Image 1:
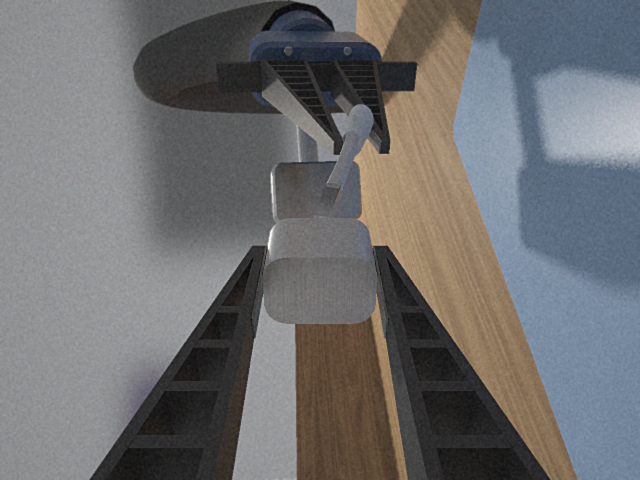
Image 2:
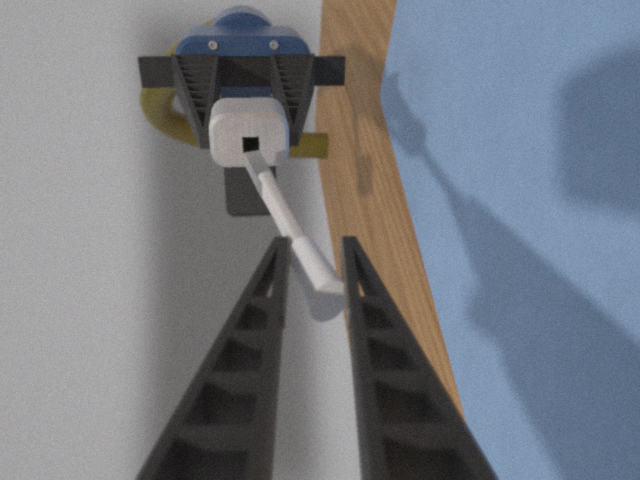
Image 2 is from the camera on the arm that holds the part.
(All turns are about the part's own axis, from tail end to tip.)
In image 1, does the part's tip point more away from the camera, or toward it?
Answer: Toward
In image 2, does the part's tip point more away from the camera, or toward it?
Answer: Away
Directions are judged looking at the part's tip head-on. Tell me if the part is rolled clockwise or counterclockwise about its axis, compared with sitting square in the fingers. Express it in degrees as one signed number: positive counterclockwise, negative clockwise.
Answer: +3
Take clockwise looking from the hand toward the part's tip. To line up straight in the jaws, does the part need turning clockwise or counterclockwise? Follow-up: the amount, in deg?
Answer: 3 degrees counterclockwise
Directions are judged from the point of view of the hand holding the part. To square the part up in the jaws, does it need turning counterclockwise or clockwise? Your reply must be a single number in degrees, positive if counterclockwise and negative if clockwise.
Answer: +3
